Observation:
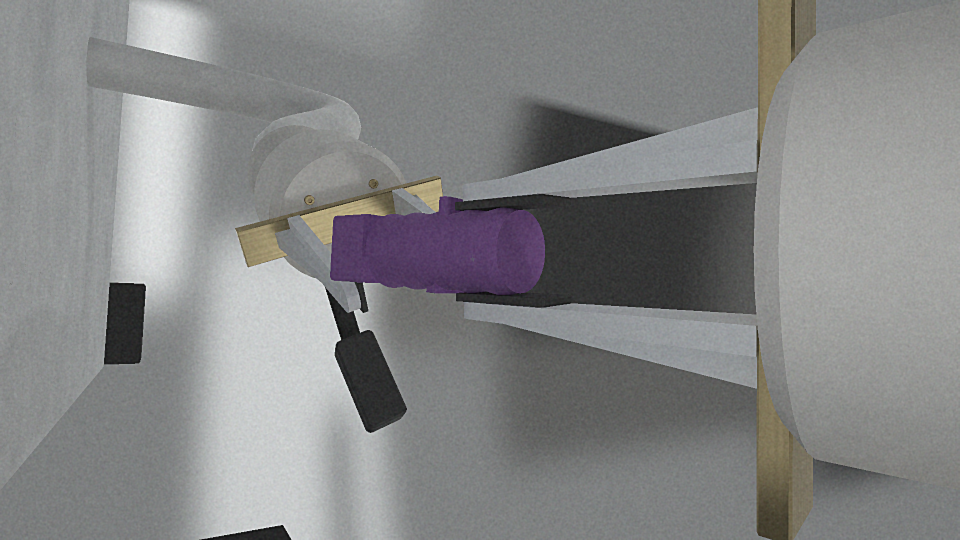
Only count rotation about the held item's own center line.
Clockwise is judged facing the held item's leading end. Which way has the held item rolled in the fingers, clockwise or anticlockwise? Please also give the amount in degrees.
Anticlockwise, 4 degrees
